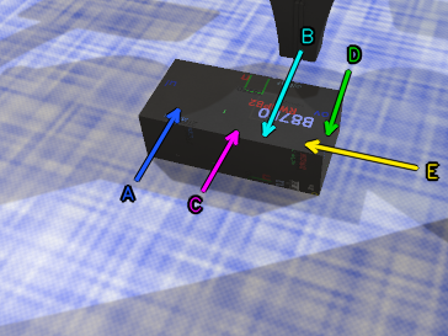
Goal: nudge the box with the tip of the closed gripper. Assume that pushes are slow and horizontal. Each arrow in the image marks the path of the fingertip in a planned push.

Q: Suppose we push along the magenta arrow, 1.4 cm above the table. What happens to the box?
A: It slides along with almost no turn.
